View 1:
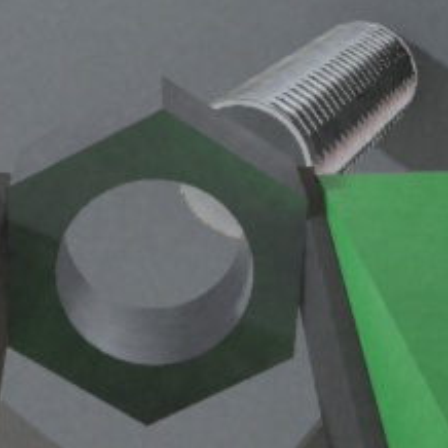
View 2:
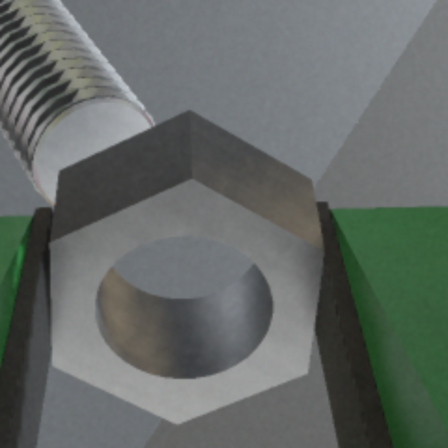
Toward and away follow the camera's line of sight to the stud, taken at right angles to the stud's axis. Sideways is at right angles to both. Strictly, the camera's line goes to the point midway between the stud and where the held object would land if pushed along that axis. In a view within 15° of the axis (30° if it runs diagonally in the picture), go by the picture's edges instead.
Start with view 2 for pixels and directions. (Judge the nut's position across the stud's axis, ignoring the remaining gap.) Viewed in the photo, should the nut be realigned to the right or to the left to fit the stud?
Left
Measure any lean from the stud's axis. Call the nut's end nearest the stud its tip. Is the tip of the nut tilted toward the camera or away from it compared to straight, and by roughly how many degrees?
Away from the camera, 12°
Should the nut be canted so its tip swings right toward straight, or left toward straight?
Left
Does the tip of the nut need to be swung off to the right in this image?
No.
